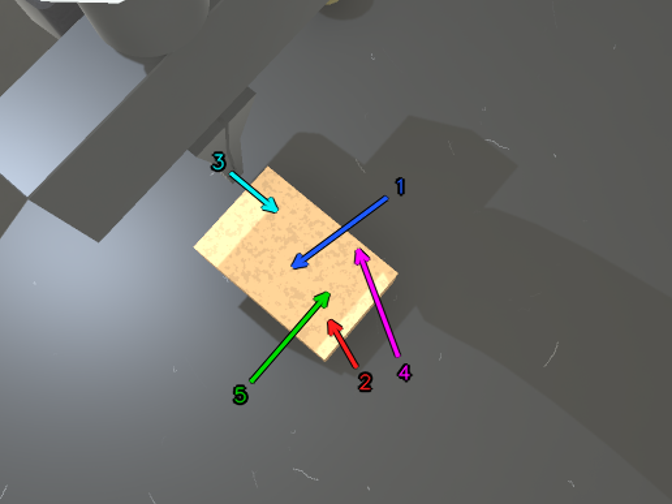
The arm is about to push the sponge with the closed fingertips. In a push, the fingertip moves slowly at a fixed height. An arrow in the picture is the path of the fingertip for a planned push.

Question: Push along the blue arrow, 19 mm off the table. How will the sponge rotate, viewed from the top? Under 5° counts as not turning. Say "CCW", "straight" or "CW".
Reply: straight

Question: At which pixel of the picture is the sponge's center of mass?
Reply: (297, 265)

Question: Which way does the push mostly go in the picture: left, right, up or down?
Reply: left

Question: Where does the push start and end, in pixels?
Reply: From (385, 198) to (294, 265)
